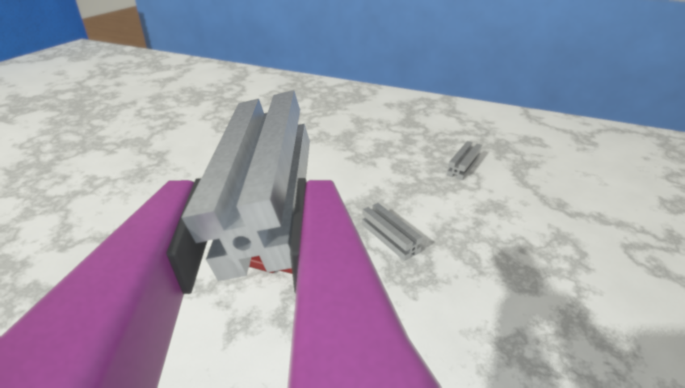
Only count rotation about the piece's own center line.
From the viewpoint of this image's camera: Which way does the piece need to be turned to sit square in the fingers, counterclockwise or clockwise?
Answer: clockwise

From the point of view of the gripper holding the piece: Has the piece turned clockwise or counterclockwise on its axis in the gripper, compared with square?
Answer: counterclockwise

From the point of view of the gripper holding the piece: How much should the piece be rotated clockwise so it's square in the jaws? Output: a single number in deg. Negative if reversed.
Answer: 13
